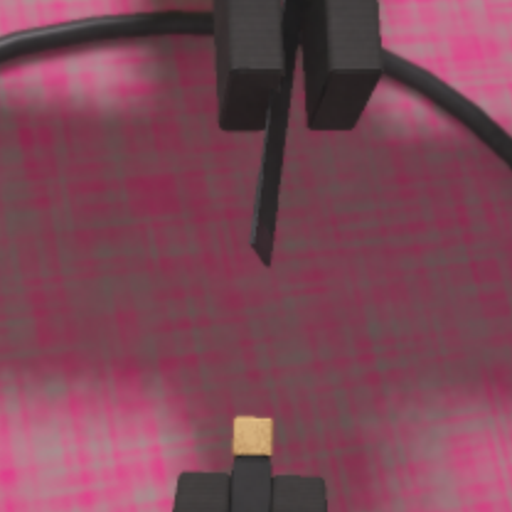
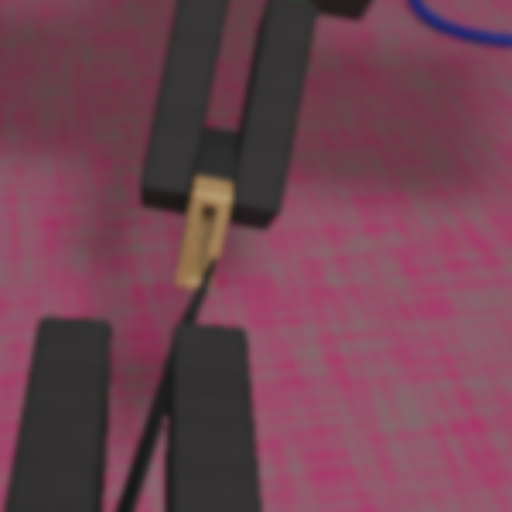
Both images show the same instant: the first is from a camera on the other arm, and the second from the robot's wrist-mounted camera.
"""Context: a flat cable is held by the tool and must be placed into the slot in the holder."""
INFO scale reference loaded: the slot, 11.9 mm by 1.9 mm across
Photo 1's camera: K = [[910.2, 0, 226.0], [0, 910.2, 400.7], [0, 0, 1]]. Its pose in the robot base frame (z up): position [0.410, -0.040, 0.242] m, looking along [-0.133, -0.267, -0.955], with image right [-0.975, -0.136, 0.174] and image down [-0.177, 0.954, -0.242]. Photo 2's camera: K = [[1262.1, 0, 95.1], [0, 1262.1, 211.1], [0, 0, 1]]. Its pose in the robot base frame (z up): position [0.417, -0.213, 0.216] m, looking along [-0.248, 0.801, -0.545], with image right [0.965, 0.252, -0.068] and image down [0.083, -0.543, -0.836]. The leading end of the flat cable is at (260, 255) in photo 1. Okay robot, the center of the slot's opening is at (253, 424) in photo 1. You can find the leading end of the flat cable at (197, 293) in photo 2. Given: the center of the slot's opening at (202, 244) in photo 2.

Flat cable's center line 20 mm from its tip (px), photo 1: (277, 121)
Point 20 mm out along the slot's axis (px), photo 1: (258, 289)
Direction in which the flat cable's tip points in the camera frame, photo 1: [-0.13, 0.98, -0.13]
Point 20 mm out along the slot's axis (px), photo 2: (190, 321)
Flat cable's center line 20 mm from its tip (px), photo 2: (166, 384)
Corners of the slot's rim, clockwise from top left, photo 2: (203, 205), (217, 208), (201, 282), (187, 279)
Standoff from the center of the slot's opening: 23 mm
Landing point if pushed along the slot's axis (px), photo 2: (209, 205)
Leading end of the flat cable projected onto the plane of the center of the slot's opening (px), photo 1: (254, 418)
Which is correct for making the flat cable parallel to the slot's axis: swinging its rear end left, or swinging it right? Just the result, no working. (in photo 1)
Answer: Left
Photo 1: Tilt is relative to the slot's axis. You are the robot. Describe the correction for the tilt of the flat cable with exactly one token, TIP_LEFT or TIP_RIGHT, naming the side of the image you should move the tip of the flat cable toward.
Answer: TIP_RIGHT
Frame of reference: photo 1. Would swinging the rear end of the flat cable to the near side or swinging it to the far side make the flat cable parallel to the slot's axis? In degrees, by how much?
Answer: Far side, 1°
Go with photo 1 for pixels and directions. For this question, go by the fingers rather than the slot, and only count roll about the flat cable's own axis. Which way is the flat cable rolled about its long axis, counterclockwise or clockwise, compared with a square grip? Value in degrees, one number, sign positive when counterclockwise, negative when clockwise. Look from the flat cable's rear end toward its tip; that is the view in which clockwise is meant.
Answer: -20
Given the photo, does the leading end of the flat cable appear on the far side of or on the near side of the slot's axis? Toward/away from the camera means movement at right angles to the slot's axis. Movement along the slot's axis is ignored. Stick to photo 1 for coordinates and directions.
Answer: Near side
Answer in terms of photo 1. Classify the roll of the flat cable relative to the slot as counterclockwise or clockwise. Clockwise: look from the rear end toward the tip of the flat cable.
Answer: Clockwise
